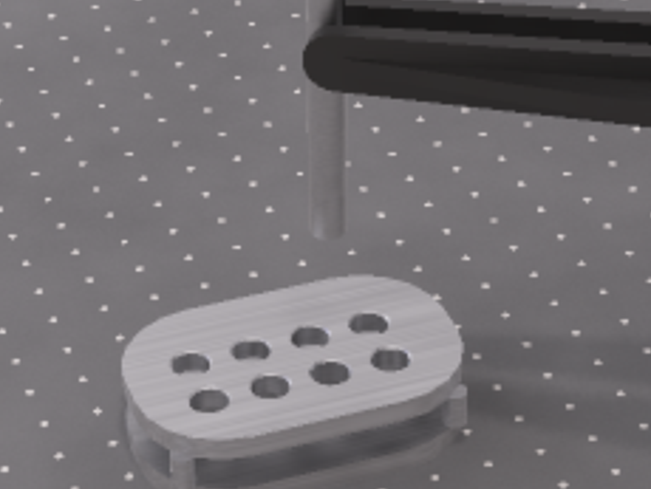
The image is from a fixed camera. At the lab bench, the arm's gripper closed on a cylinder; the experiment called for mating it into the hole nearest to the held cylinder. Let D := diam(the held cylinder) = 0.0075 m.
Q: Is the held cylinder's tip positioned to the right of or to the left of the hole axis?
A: right

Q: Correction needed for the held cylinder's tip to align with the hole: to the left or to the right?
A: left

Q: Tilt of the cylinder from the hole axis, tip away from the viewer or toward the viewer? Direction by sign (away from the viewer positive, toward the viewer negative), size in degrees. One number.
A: 1.8

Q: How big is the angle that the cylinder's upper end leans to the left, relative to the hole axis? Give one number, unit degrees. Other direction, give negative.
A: -0.9

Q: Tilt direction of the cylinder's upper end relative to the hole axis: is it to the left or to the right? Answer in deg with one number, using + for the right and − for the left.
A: 0.9

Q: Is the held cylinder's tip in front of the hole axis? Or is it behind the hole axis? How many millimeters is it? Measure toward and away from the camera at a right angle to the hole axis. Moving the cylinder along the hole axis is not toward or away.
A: in front, 1 mm

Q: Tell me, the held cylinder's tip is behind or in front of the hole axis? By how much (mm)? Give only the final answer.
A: in front, 1 mm

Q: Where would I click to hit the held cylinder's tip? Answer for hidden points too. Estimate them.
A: x=327, y=228

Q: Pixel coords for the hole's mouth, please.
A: x=310, y=336

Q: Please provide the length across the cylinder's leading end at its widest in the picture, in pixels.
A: 37 px

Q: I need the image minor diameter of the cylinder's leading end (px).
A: 22 px

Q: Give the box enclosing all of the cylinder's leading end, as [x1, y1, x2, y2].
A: [309, 217, 346, 239]

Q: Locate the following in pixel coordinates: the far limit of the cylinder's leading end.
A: x=327, y=217

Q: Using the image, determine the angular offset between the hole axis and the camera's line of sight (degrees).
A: 53.4 degrees

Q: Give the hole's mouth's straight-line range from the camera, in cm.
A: 58.9 cm

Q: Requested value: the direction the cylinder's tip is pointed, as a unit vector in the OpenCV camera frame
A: [0.01, 0.78, 0.63]

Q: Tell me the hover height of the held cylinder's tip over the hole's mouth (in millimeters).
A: 27 mm

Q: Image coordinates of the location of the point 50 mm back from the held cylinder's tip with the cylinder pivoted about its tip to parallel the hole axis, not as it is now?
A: x=321, y=10

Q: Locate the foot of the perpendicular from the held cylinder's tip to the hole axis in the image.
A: x=306, y=228

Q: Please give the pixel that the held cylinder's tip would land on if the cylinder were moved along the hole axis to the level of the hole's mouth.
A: x=330, y=337
